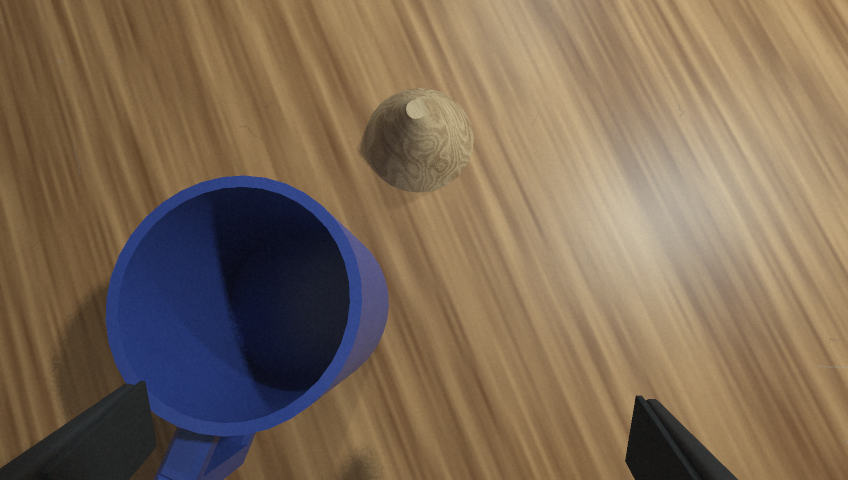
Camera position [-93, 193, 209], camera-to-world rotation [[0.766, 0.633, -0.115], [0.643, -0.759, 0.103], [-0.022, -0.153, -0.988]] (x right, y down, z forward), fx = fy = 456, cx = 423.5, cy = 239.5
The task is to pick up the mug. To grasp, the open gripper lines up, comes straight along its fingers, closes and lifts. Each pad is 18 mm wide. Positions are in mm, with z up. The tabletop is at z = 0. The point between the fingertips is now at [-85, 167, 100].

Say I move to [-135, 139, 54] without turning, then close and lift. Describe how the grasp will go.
It's held firmly, and lifts cleanly.

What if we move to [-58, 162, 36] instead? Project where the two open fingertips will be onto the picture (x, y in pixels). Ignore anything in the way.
[301, 436] and [607, 445]

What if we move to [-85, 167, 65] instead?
[221, 388] and [580, 398]
